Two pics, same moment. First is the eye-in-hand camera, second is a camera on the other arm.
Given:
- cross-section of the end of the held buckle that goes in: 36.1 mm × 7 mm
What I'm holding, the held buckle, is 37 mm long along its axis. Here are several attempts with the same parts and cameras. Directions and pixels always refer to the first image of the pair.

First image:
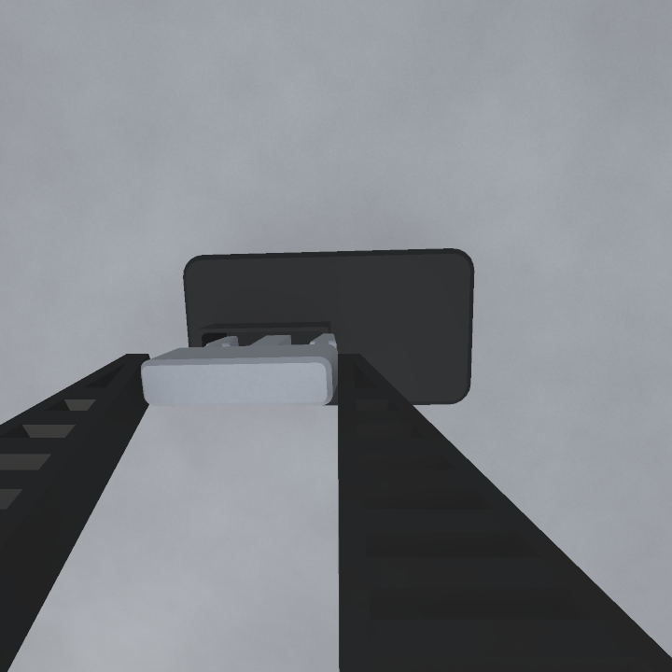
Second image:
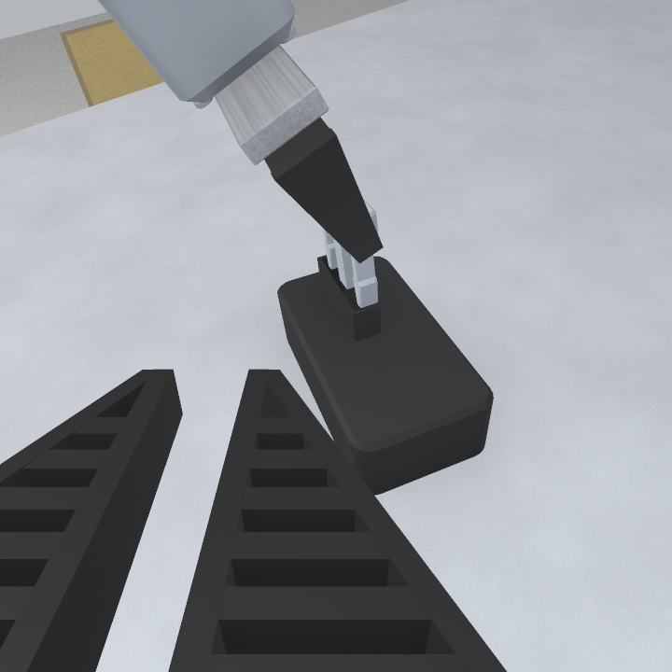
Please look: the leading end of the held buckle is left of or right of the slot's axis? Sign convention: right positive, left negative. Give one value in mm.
5.8

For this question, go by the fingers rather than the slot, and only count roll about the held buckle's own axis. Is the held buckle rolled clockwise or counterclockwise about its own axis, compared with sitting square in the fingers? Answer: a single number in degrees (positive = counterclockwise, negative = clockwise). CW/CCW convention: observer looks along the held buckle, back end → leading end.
3

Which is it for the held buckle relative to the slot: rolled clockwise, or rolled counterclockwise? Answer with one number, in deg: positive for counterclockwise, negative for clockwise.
1

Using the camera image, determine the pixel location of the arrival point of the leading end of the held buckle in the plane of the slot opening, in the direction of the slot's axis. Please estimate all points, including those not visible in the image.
[281, 344]

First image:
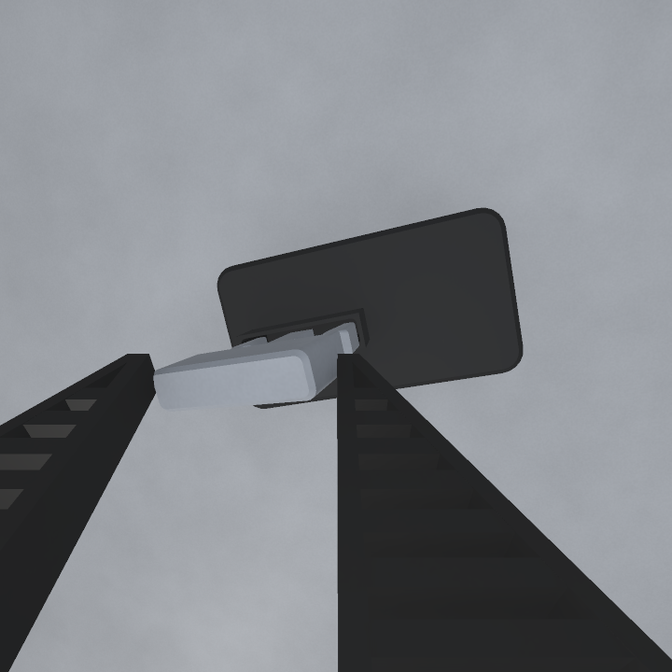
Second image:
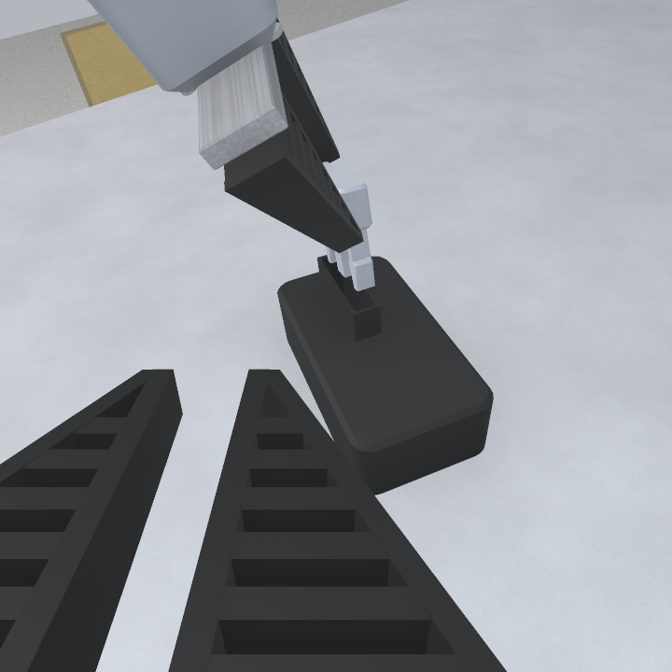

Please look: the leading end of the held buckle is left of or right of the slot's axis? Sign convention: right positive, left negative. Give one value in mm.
3.5

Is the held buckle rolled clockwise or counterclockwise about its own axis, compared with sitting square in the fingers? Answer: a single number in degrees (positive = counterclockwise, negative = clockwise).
13

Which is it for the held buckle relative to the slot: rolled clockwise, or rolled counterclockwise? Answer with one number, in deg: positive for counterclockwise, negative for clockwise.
0

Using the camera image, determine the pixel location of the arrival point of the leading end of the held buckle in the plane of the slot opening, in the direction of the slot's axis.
[310, 338]

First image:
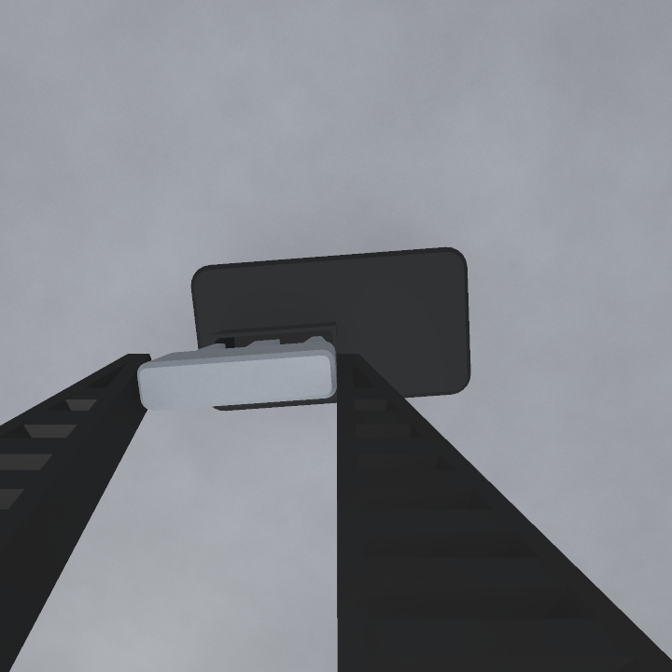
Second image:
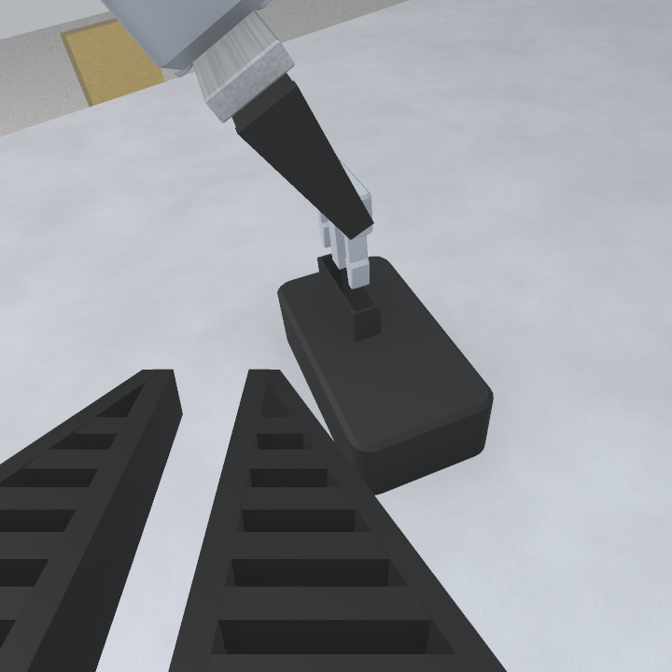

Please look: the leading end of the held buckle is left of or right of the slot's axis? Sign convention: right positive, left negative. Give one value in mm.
-0.3

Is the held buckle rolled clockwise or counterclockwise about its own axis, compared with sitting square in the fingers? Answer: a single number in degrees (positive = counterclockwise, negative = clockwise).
4

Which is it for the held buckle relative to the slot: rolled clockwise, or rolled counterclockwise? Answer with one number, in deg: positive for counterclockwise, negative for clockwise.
0

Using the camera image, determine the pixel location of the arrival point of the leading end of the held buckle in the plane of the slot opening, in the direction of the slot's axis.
[273, 347]

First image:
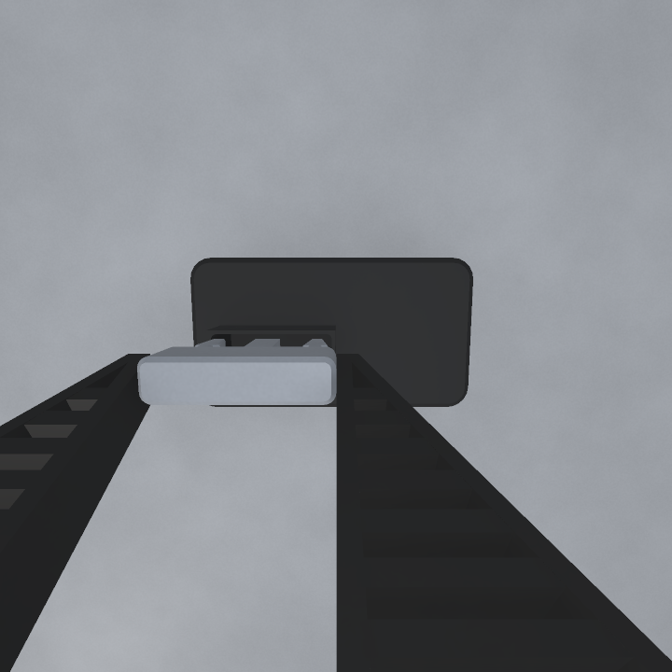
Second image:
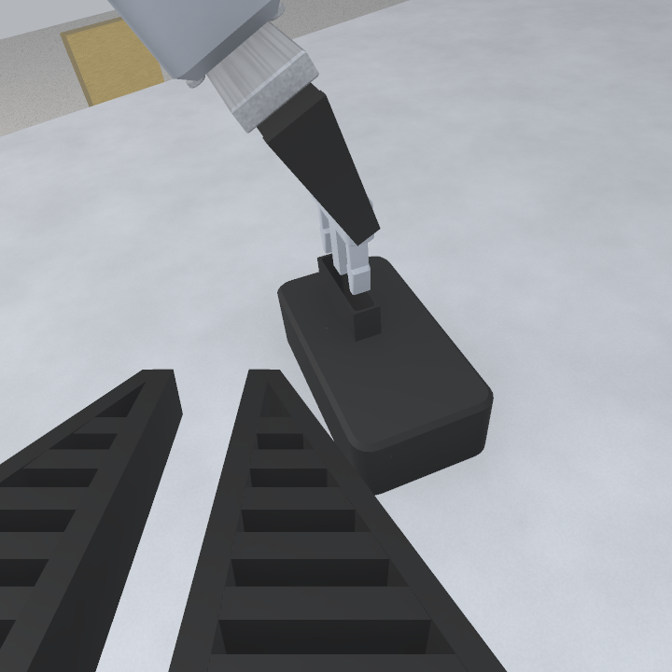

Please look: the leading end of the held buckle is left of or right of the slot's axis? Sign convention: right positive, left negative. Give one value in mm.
0.0

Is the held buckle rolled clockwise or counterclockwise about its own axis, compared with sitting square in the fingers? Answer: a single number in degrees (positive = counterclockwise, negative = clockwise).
0

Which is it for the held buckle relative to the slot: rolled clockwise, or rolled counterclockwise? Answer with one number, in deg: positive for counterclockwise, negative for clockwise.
0

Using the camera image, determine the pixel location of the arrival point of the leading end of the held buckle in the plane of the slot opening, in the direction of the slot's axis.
[271, 347]
